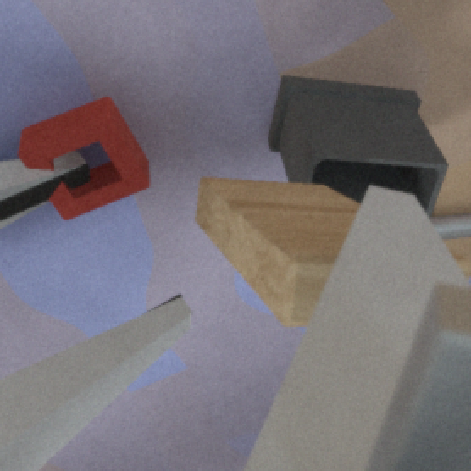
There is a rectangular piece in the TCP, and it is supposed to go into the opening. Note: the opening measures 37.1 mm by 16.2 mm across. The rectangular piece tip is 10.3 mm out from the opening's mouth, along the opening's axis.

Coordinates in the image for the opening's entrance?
x=374, y=188

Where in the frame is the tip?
x=261, y=202

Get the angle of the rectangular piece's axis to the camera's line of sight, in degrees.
17°

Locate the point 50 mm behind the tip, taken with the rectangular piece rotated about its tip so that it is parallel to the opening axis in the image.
x=293, y=340

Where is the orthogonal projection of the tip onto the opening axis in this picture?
x=383, y=209

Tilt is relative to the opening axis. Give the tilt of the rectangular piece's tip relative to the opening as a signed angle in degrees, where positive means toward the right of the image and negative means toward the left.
-13°

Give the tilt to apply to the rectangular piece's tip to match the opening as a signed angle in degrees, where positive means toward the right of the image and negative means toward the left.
+13°

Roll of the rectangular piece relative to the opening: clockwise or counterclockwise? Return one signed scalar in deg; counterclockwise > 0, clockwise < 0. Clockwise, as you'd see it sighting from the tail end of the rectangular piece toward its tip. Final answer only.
-1

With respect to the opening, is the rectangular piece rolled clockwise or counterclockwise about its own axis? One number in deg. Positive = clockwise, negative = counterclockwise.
1

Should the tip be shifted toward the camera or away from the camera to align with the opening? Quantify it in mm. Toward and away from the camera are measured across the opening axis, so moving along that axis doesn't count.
Away, 15.9 mm

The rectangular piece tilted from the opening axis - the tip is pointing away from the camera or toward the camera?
Away

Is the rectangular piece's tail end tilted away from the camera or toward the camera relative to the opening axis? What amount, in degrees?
Toward, 22°
